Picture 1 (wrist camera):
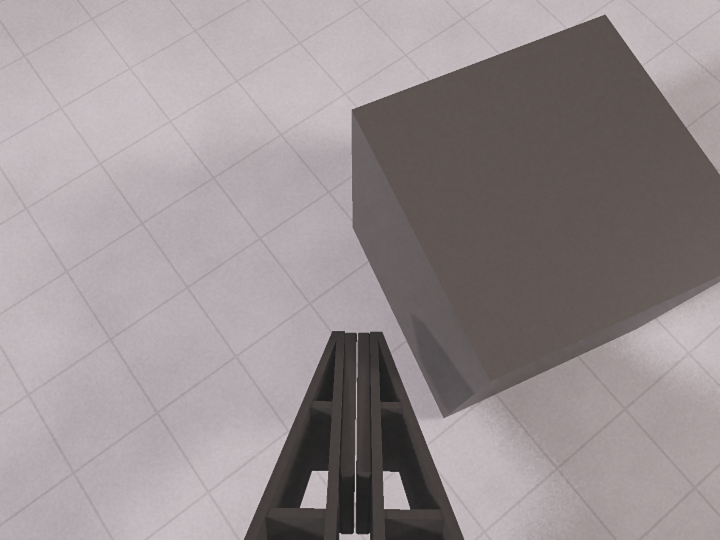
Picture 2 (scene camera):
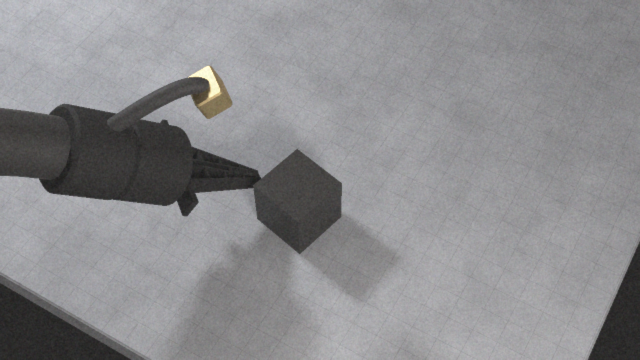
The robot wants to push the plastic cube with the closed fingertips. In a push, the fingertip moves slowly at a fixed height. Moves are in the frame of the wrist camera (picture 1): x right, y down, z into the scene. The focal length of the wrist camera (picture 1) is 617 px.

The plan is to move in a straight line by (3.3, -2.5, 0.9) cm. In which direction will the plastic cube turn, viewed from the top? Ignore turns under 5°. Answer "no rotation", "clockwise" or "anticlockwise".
no rotation

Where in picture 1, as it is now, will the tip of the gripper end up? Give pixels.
(502, 243)

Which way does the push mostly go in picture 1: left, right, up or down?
right

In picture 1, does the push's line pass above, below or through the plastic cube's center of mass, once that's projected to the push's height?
Through it

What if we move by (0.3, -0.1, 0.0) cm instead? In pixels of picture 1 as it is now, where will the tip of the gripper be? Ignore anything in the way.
(373, 356)
